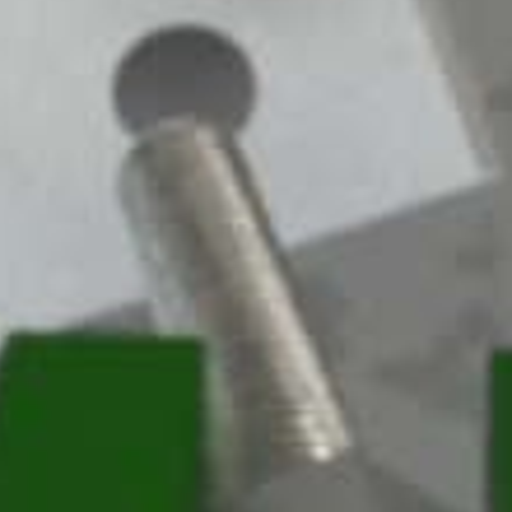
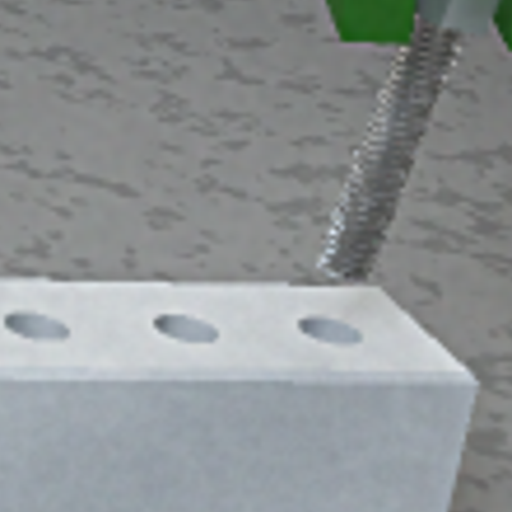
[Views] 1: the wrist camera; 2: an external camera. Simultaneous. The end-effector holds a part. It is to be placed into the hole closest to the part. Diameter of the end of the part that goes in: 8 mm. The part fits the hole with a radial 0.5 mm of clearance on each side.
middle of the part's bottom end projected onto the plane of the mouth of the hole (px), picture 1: (176, 102)
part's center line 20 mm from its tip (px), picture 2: (391, 140)
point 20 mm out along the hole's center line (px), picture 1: (195, 255)
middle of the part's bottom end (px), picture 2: (341, 270)
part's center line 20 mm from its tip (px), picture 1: (245, 358)
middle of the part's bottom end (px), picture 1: (180, 176)
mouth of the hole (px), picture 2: (330, 331)
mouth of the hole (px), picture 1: (184, 91)
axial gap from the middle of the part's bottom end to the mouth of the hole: 9.4 mm
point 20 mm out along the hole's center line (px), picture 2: (360, 198)
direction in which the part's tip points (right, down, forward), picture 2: [-0.29, 0.91, 0.29]
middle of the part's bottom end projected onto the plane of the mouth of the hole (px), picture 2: (327, 332)
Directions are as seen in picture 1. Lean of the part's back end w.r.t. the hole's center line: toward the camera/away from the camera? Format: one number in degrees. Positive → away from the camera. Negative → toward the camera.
1
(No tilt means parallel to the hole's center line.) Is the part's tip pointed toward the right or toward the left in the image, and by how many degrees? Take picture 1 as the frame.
Toward the left, 8°
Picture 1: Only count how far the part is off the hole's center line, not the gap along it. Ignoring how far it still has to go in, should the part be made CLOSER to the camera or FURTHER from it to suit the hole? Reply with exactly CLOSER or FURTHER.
CLOSER
